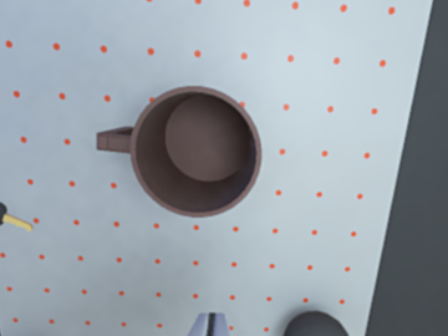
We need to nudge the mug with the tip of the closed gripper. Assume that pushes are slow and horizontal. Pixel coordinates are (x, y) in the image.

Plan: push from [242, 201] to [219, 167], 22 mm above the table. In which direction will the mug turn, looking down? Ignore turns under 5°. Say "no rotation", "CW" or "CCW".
no rotation
